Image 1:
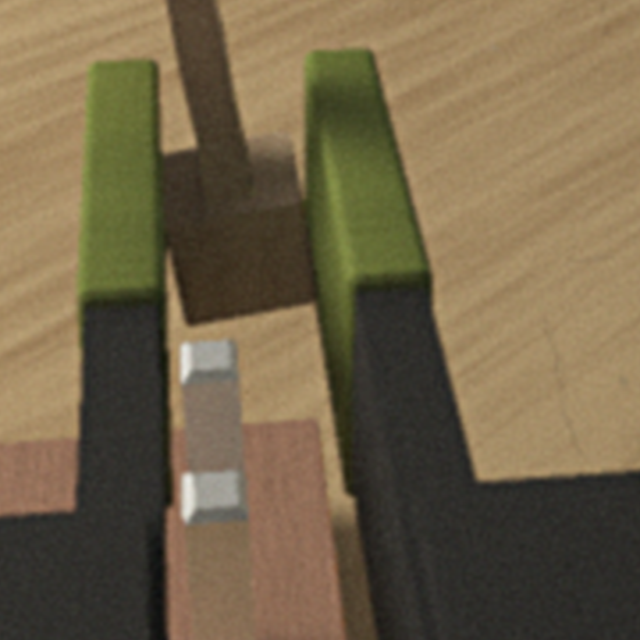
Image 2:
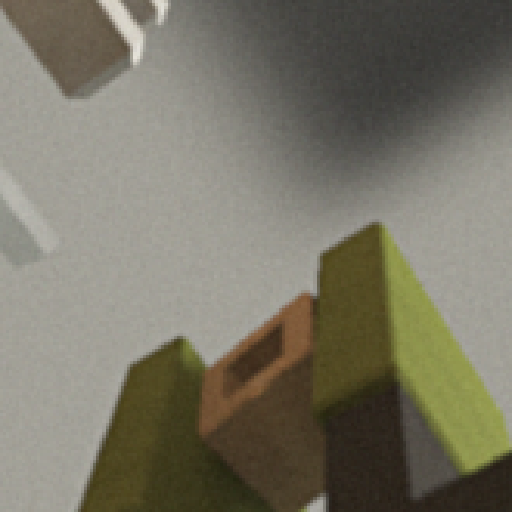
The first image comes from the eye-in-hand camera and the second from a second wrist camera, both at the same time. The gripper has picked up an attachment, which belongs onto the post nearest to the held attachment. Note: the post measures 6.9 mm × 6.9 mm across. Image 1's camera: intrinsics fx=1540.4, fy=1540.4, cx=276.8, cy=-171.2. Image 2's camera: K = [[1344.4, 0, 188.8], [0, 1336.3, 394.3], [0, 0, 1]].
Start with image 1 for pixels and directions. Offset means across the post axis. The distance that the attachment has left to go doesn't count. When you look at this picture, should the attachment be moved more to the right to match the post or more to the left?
left

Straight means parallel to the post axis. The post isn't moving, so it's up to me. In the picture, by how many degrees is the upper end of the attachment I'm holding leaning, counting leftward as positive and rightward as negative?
7.2°

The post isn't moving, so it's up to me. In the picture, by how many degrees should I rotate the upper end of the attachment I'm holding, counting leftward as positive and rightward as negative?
-7.2°

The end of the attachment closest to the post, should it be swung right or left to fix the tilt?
It should be swung left.

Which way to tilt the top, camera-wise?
Toward the camera.

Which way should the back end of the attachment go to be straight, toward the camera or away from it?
Toward the camera, by 3.4°.
